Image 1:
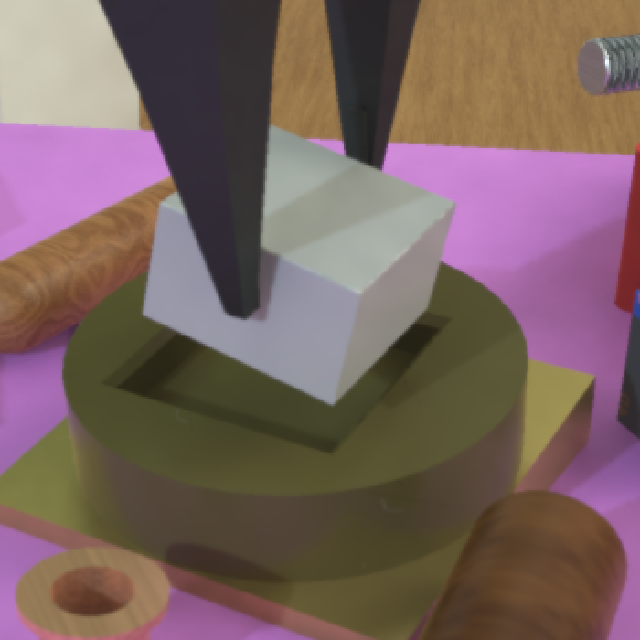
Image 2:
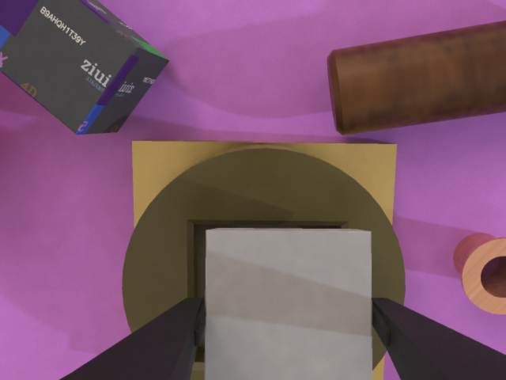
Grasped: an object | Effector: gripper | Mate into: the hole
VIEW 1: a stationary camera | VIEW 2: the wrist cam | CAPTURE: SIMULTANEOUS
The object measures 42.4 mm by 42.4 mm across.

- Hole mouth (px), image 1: (279, 350)
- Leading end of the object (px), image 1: (288, 312)
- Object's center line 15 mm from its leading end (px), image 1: (302, 249)
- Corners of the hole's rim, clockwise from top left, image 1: (114, 381), (238, 269), (440, 320), (328, 446)
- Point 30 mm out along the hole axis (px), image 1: (273, 223)
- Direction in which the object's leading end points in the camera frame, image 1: [-0.15, 0.78, 0.61]
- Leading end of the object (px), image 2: (286, 297)
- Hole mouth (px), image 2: (266, 297)
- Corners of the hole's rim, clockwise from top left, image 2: (192, 225), (342, 227), (336, 366), (193, 365)
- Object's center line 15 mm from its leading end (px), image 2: (287, 306)
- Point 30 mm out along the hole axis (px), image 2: (269, 338)
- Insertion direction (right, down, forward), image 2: [0.00, -0.15, 0.99]
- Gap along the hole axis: 14.1 mm
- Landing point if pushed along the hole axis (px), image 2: (283, 281)
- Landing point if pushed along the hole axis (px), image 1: (290, 371)

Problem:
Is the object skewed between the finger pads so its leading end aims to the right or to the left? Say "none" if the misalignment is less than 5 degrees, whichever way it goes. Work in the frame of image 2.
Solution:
none

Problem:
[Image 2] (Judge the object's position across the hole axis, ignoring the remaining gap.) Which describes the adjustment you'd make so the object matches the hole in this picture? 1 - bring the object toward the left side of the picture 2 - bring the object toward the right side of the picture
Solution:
1

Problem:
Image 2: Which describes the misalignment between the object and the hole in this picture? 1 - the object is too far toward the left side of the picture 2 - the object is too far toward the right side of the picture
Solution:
2

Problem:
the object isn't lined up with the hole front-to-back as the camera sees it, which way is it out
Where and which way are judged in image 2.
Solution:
forward, toward the camera

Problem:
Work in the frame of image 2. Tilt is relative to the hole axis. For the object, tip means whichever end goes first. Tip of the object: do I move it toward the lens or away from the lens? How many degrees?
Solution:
Toward the lens, 12.4°

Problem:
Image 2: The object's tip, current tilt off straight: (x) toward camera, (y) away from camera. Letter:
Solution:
y
